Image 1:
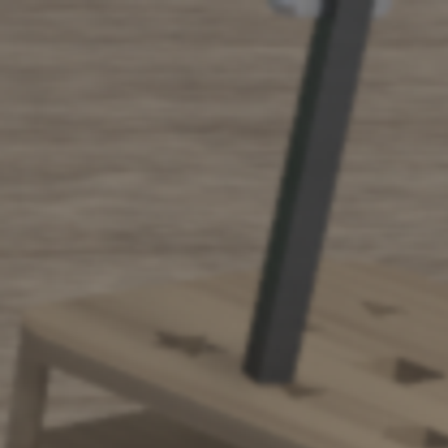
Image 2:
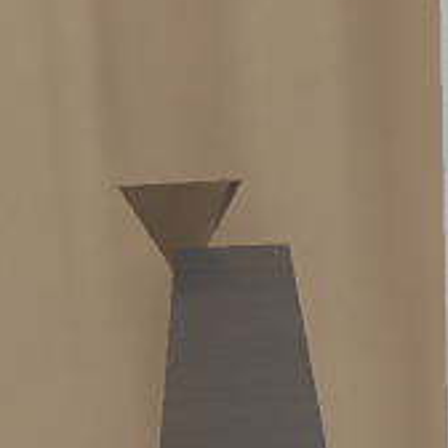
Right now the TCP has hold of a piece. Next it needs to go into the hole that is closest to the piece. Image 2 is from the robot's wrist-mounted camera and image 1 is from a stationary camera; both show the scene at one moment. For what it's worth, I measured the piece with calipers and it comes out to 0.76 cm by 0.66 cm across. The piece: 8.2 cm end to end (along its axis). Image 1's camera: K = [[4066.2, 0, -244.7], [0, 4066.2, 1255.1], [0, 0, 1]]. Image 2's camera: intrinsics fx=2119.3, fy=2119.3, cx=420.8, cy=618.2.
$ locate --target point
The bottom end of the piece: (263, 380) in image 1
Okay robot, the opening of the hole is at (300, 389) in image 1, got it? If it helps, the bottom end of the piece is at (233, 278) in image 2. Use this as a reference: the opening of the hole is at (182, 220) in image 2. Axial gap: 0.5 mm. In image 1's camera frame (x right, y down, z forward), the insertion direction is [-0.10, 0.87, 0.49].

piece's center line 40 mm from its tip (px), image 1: (326, 83)
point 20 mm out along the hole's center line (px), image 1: (324, 245)
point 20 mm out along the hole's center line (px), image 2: (215, 270)
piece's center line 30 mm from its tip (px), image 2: (239, 393)
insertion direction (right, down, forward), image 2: [-0.20, -0.32, 0.93]
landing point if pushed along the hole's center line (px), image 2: (232, 277)
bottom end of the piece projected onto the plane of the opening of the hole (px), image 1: (263, 384)
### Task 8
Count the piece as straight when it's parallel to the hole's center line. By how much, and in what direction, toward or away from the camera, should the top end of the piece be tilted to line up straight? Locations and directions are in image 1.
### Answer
6° toward the camera
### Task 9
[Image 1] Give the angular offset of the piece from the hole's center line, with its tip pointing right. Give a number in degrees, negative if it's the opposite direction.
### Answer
-3
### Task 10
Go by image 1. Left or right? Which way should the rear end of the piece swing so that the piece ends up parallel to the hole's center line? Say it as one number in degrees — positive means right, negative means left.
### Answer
-3
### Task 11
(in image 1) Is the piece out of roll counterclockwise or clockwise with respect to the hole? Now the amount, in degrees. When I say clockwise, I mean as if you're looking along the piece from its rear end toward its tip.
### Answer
0°
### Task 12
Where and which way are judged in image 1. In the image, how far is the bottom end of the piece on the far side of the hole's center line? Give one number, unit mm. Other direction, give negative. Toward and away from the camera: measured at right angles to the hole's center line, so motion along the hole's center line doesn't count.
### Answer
+0.1
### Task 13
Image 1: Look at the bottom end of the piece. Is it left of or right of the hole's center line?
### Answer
left
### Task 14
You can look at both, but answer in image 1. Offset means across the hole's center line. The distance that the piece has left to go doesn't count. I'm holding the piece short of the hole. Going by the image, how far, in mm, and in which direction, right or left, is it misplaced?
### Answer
5.1 mm, left
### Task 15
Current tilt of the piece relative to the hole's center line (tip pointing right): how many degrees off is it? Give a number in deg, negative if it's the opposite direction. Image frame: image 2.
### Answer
+6
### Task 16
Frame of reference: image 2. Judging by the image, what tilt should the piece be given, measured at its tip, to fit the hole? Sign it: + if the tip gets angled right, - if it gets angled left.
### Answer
-6°
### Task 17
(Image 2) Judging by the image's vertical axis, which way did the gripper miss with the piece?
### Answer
Down
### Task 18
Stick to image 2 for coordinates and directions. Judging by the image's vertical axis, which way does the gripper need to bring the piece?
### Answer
Up
